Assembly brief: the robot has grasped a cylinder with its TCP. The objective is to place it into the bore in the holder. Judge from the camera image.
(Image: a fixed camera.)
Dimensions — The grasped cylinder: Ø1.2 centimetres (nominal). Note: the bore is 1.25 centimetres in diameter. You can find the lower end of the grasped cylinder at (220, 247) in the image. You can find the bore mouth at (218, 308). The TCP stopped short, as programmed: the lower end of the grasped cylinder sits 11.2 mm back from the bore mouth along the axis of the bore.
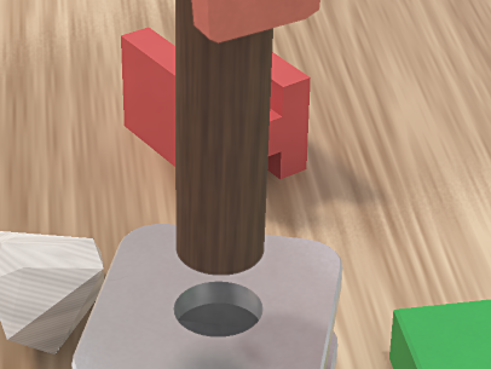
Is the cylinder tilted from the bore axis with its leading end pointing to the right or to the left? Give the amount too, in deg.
Left, 1 deg
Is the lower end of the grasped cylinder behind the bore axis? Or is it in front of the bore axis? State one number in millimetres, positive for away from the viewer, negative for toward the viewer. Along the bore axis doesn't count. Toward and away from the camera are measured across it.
-0.8
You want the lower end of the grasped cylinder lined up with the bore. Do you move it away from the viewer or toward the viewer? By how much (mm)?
Away, 0.8 mm
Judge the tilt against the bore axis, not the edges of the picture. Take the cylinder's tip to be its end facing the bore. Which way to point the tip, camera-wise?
Toward the camera.
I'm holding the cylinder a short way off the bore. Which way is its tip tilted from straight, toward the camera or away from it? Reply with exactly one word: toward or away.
away
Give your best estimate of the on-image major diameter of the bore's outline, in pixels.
89 px
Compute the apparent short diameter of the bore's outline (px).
55 px
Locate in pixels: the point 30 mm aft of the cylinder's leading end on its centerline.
(223, 55)
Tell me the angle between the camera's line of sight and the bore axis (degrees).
51 deg
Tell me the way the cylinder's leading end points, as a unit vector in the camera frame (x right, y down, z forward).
[-0.06, 0.81, 0.59]
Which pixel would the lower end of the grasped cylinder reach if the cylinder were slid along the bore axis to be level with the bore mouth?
(219, 312)
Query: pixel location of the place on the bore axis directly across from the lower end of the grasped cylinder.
(218, 244)
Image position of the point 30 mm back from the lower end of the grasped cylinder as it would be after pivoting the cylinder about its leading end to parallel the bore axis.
(221, 52)
